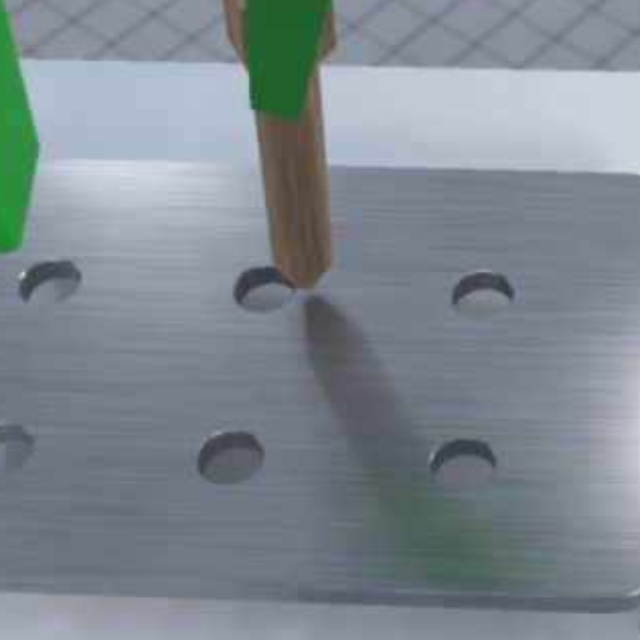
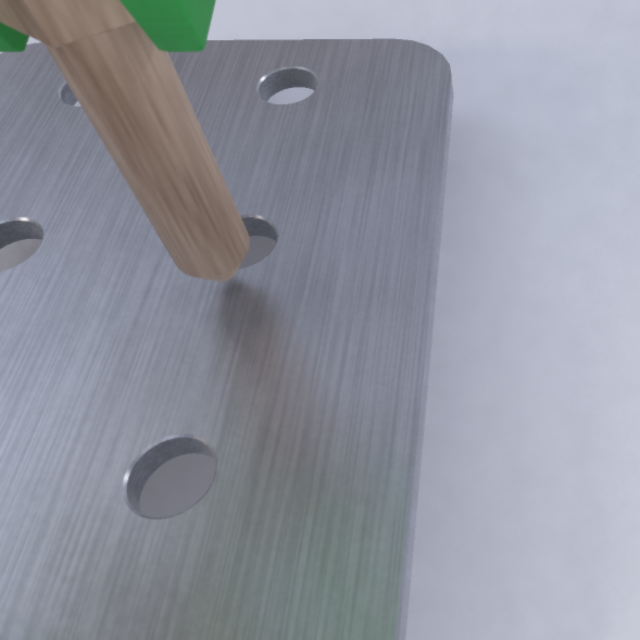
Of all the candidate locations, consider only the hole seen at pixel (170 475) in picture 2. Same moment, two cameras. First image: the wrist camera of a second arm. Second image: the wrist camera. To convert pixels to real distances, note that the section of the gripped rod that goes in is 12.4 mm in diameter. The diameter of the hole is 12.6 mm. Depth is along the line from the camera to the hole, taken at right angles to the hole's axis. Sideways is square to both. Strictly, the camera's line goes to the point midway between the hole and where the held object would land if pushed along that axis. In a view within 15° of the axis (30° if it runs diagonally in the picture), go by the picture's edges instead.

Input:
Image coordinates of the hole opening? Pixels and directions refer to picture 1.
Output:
(482, 293)
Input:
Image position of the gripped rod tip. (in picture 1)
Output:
(305, 281)
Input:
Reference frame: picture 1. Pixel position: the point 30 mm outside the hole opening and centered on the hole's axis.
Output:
(470, 188)
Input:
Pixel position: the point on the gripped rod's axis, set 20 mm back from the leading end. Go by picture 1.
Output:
(298, 210)
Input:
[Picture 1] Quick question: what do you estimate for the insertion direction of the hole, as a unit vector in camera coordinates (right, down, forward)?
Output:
[0.02, 0.52, 0.86]
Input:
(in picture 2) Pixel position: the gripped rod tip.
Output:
(223, 271)
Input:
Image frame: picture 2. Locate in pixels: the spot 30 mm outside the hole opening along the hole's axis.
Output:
(87, 365)
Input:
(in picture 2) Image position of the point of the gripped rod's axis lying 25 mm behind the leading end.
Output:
(177, 181)
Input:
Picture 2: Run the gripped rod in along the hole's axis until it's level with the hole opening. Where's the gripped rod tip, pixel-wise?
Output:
(227, 279)
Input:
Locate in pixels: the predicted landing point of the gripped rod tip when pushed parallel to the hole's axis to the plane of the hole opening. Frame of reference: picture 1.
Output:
(307, 289)
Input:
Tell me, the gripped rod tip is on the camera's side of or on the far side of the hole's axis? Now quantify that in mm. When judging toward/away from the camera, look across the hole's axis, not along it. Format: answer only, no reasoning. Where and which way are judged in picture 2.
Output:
29.5 mm to the far side
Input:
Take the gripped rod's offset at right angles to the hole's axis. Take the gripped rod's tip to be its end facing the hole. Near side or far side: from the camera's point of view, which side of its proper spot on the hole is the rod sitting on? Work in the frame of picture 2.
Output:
Far side
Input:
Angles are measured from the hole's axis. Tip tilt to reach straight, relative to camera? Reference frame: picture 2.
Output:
5.6° toward the camera.
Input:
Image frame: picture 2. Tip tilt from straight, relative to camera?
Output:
5.6° away from the camera.
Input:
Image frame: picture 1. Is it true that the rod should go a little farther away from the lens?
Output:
No
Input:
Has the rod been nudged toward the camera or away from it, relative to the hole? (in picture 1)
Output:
Away from it
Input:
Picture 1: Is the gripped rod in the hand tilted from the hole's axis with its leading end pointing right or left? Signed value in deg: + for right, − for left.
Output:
-5.9
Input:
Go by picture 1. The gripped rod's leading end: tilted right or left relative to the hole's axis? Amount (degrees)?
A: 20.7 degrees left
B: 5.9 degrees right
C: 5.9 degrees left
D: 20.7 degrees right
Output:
C
